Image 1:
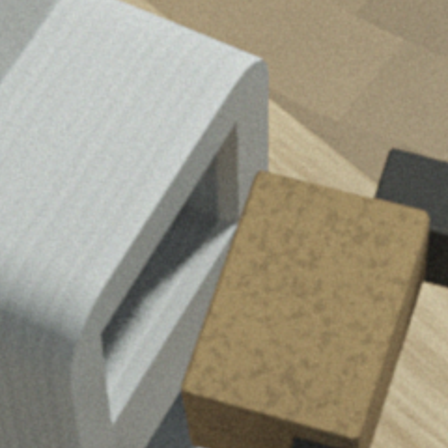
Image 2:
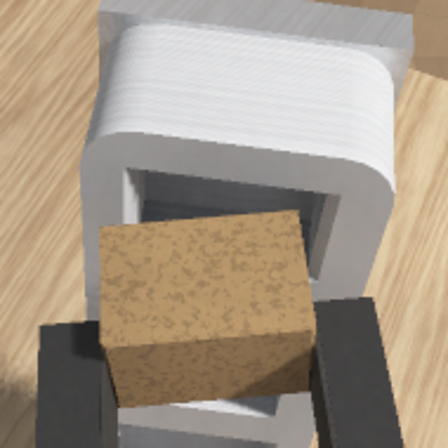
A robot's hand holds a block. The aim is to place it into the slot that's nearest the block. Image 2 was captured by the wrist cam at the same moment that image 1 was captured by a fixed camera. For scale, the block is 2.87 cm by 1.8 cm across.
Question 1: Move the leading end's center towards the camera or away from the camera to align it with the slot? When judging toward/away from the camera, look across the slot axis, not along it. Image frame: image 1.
Away
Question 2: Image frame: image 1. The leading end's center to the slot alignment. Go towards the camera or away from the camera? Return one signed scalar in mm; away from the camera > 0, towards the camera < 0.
4.5
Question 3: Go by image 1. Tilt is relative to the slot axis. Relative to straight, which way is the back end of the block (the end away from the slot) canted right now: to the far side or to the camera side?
Far side
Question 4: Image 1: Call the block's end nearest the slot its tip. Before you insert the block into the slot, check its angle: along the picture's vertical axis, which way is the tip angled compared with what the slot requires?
Down
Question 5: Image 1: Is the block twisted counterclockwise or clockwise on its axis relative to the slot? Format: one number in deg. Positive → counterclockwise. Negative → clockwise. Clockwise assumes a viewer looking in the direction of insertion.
7
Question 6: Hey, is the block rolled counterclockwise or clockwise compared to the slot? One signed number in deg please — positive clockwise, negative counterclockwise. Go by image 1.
-7
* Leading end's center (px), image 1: [221, 308]
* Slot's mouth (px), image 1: [173, 274]
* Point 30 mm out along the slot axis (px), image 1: [399, 375]
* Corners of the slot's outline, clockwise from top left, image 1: [230, 140], [232, 225], [118, 406], [109, 329]
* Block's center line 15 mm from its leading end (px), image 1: [345, 342]
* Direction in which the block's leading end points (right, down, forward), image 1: [-0.94, -0.27, 0.22]
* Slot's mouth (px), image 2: [226, 228]
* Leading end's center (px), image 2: [201, 253]
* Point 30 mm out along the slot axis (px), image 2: [206, 390]
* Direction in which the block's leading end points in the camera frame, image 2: [-0.08, -0.81, 0.58]
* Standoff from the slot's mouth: 8.4 mm
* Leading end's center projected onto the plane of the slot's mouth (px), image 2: [207, 211]
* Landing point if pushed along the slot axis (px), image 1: [159, 280]
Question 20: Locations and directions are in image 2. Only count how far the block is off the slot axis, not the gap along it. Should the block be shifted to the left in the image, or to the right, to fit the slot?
It should be shifted to the right.
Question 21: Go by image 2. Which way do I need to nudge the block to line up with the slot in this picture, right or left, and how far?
Right, 3.3 mm
